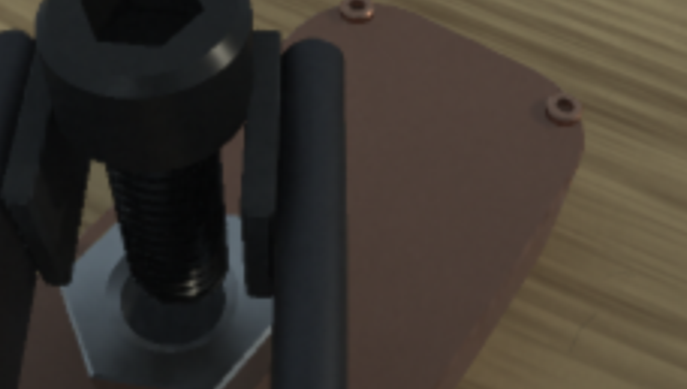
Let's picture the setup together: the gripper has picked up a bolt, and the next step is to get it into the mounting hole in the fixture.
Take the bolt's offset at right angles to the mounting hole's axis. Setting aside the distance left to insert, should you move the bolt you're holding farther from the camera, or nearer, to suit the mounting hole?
Nearer

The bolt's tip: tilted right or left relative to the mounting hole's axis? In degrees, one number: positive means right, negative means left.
0

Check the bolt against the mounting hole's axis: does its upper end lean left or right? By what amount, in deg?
0 degrees
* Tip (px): (179, 265)
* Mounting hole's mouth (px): (171, 292)
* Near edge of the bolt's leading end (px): (186, 306)
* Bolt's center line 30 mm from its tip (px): (148, 56)
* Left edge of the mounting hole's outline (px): (118, 300)
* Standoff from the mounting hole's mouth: 3.6 mm
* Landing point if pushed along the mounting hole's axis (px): (182, 282)
